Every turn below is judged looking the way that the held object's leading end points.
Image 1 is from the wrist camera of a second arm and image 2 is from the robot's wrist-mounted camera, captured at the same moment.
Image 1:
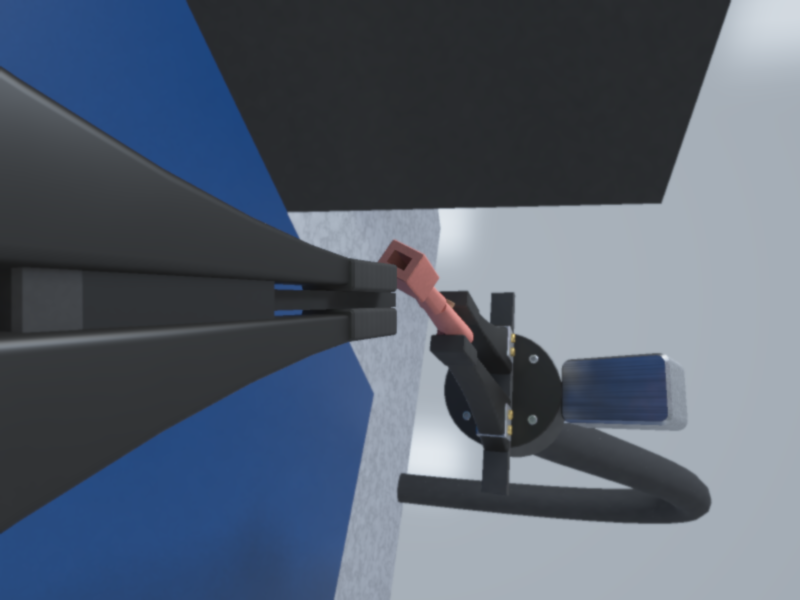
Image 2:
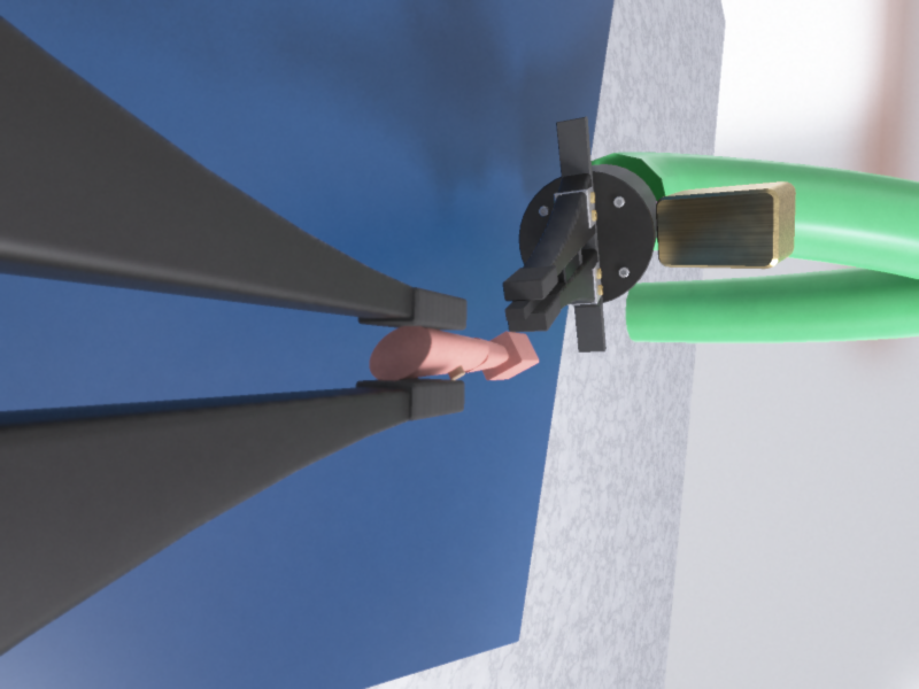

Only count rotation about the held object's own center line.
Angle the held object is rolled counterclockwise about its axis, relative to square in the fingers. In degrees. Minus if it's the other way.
29
